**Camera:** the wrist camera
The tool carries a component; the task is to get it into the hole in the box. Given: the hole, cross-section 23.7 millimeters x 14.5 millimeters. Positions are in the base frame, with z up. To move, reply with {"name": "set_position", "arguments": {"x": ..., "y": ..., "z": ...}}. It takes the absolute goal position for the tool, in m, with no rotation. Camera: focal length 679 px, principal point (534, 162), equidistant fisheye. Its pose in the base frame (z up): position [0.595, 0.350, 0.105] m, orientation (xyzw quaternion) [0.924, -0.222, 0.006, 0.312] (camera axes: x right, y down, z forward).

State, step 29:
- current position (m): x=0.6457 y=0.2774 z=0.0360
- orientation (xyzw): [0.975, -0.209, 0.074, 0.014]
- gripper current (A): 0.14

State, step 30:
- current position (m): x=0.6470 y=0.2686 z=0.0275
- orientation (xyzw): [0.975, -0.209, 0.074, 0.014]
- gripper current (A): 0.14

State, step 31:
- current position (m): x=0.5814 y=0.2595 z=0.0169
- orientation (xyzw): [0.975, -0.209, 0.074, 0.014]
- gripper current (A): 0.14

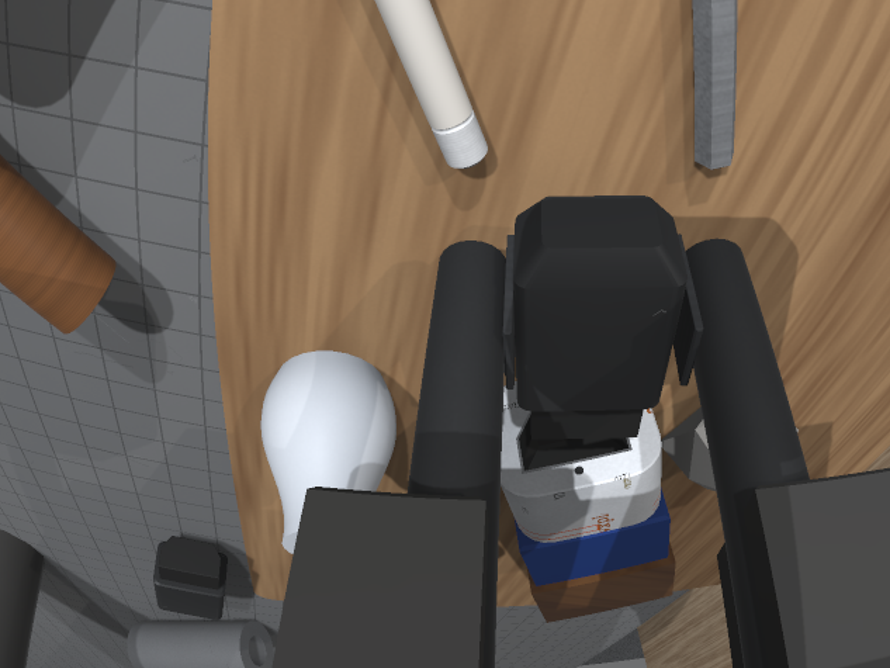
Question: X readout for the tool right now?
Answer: 0.5814 m
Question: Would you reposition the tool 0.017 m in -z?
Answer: {"name": "set_position", "arguments": {"x": 0.5814, "y": 0.2595, "z": -0.0001}}
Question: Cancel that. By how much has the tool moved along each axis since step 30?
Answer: x=-0.0656 y=-0.0091 z=-0.0106
